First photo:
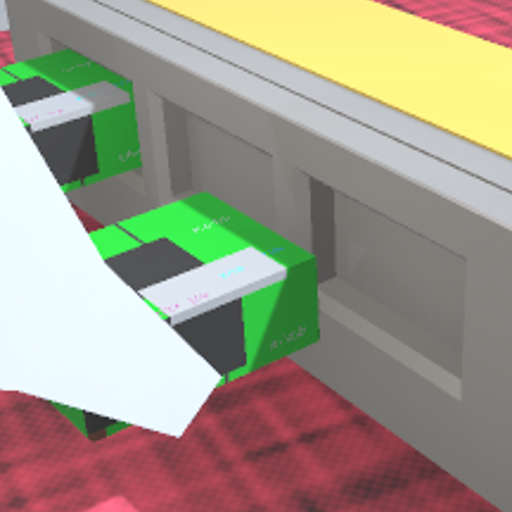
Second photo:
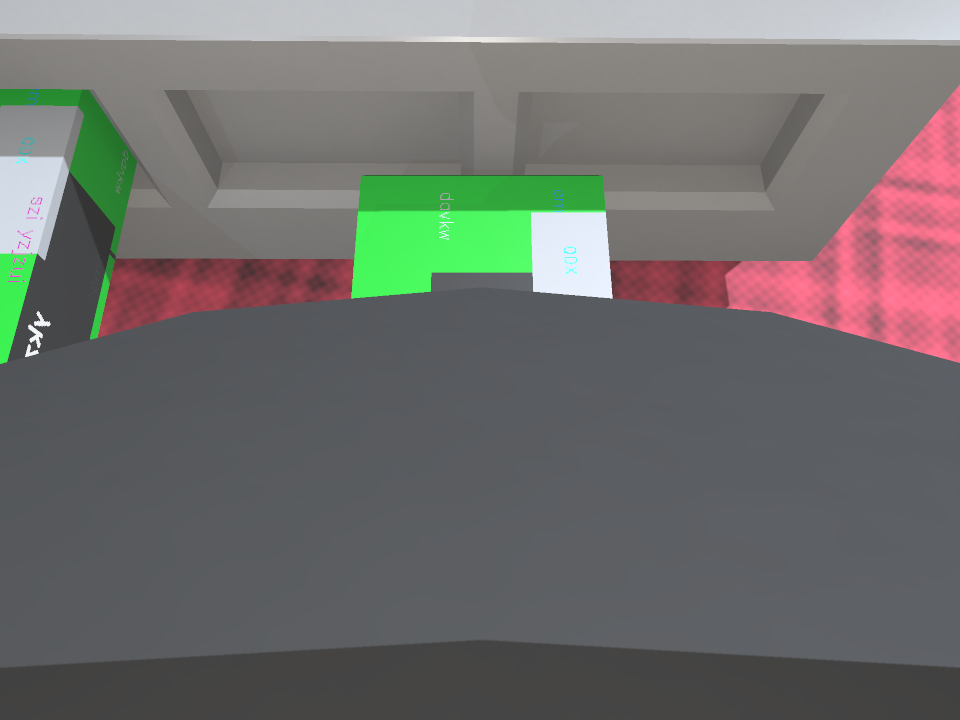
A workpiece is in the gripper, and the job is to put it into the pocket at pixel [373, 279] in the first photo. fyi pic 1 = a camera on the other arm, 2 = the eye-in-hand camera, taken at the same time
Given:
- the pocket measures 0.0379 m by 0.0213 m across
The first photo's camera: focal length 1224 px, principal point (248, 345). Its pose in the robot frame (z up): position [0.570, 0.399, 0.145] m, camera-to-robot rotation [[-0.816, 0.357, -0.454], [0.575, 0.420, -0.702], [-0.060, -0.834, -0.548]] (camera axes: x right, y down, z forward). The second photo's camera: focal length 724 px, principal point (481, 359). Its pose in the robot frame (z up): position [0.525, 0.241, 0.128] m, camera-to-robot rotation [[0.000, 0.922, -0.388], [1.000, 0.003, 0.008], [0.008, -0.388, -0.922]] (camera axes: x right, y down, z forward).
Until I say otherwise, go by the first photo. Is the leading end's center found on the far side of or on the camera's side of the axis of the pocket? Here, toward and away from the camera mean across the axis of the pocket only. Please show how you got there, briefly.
The first photo: leading end at (263, 262), pocket at (373, 279)
The second photo: leading end at (481, 207), pocket at (661, 158)
Let g be the gap along the axis, d the offset away from the first photo's camera, and s the offset downward in the first photo
s ≈ -9.7 mm
In the first photo it looks 16.7 mm out along the axis: 0.83 g + 0.55 d + 0.02 s = 16.7
In the second photo it looks -26.1 mm across the axis (right is positive): -0.95 d + 0.31 s = -26.1
Solving: g = 4.2 mm, d = 24.3 mm
So: far side

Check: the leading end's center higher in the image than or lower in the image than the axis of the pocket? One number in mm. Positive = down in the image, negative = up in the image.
-9.7

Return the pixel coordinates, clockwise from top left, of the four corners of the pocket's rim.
(299, 180), (456, 265), (452, 385), (304, 290)

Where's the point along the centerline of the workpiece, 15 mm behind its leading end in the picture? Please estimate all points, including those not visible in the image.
(192, 291)

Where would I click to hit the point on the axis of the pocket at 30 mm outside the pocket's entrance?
(219, 345)

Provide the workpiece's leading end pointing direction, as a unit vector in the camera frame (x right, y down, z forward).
[0.82, -0.36, 0.45]

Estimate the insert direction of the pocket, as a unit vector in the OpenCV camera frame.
[0.82, -0.36, 0.45]

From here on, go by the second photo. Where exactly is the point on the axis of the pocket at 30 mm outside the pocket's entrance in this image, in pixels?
(684, 352)

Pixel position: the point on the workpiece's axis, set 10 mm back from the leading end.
(481, 266)

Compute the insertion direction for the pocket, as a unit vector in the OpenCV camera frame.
[0.00, -0.92, 0.39]

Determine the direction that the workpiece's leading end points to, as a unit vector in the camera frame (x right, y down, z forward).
[0.00, -0.92, 0.39]

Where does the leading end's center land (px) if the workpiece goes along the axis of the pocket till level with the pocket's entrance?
(481, 184)

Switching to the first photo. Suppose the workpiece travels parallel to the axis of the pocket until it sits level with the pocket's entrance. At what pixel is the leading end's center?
(281, 254)
